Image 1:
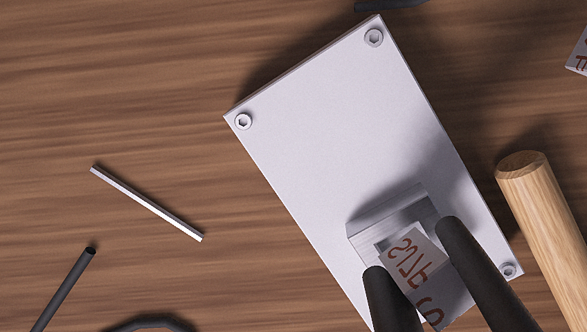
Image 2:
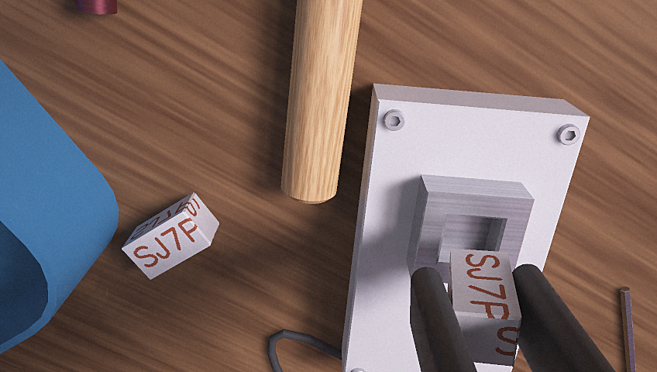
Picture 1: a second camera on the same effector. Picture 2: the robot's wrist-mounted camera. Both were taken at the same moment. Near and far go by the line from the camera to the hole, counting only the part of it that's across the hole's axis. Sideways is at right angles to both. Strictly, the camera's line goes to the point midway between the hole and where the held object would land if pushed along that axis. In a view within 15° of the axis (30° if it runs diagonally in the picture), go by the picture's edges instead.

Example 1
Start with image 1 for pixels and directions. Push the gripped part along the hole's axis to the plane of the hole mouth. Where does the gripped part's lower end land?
(404, 243)
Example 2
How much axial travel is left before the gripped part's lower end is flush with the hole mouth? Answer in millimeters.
10.0 mm
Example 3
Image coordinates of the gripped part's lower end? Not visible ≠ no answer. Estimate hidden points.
(409, 257)
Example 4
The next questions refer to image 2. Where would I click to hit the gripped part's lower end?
(476, 271)
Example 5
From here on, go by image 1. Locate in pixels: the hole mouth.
(409, 252)
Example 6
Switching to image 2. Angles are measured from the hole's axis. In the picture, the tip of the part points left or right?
right
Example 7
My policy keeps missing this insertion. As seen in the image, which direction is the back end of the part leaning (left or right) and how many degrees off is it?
Left, 10 degrees
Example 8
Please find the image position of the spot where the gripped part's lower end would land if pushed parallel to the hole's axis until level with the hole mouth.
(468, 252)
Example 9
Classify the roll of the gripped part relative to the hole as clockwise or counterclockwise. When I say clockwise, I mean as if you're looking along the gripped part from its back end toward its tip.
counterclockwise
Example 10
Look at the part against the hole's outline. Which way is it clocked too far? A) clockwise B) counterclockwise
B
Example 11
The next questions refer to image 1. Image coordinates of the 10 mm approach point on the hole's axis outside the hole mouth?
(415, 266)
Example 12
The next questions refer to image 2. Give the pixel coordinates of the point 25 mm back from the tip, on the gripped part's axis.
(483, 331)
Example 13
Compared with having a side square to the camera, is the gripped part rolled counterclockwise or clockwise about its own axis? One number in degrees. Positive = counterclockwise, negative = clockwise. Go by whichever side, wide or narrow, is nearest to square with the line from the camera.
-10
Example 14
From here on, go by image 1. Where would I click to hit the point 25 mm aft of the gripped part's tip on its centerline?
(439, 291)
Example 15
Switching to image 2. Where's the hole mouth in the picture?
(470, 242)
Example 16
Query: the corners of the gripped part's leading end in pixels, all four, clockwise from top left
(452, 249), (504, 252), (499, 293), (449, 289)
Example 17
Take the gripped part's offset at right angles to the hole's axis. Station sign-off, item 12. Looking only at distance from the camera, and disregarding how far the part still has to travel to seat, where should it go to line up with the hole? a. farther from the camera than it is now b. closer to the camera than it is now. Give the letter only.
b
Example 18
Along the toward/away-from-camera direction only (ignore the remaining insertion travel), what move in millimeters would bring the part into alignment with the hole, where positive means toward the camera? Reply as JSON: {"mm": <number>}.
{"mm": 3.2}
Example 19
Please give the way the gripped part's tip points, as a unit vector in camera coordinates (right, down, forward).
[0.19, -0.44, 0.88]
